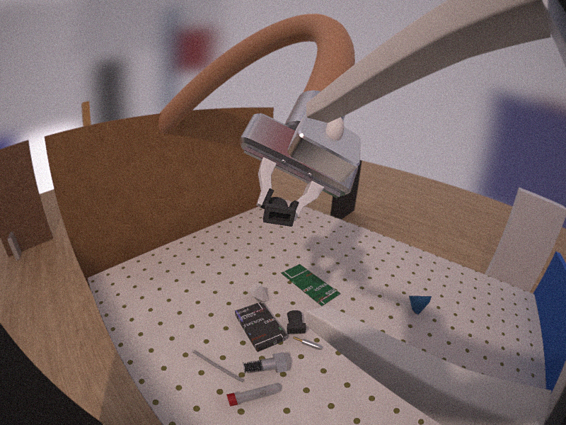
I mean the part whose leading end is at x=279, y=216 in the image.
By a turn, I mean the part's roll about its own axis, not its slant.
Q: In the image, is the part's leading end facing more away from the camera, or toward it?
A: toward
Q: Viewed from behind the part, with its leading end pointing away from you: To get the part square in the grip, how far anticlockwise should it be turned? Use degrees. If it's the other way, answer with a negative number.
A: 15
